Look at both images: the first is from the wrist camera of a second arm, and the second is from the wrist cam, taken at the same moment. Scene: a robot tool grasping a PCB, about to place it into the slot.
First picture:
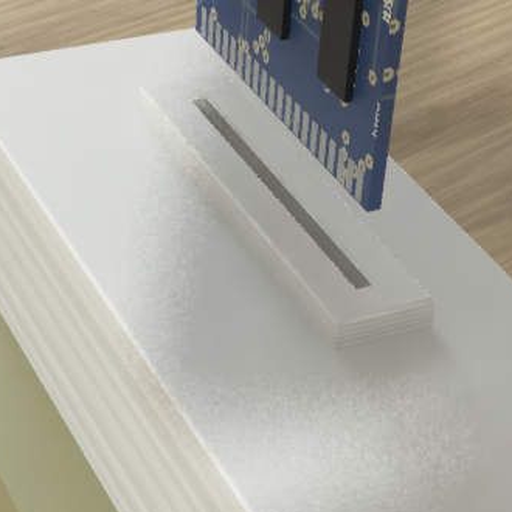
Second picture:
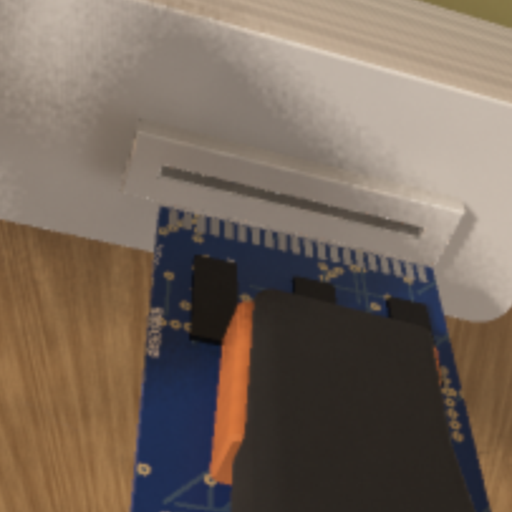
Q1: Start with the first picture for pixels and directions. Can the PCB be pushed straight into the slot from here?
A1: Yes. It's lined up and straight, so guide it straight in.
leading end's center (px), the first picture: (280, 114)
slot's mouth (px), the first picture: (275, 183)
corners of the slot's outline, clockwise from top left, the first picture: (191, 97), (205, 95), (373, 283), (357, 286)
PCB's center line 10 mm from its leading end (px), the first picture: (287, 29)
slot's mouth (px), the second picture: (296, 203)
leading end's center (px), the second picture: (299, 241)
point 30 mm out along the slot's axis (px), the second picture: (308, 346)
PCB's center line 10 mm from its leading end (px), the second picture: (303, 287)
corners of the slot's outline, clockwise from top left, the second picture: (162, 166), (425, 229), (420, 238), (159, 176)
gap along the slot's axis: 0.0088 m
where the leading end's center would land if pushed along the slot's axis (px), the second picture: (296, 203)
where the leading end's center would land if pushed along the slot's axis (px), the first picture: (275, 183)
